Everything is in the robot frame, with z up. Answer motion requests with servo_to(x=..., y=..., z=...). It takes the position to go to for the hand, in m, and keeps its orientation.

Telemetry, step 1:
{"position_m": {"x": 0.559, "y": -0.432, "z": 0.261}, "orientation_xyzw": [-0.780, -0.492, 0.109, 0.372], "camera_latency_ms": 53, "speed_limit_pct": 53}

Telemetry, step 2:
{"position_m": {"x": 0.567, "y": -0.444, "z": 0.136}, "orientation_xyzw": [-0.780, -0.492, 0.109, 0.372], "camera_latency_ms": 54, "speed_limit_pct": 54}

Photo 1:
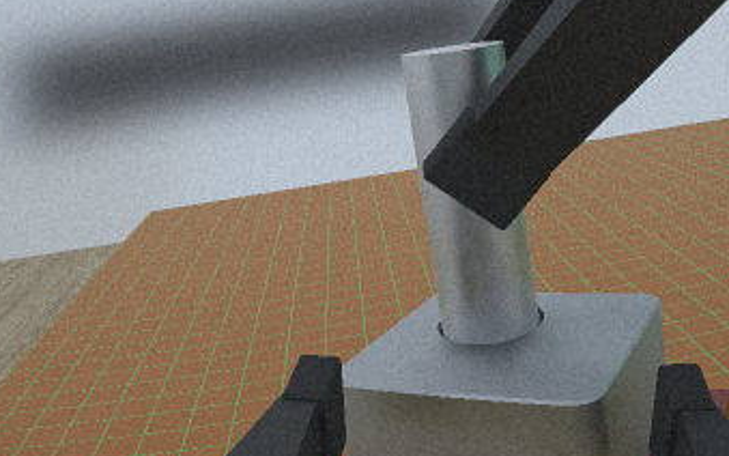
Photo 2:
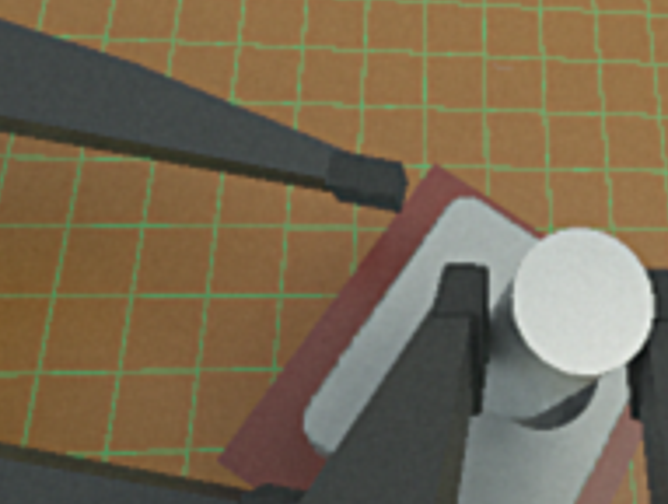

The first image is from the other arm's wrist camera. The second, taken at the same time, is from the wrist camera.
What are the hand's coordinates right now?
{"x": 0.567, "y": -0.444, "z": 0.136}
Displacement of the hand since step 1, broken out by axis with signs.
{"x": 0.008, "y": -0.012, "z": -0.125}
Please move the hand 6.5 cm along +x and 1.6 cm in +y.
servo_to(x=0.632, y=-0.428, z=0.136)
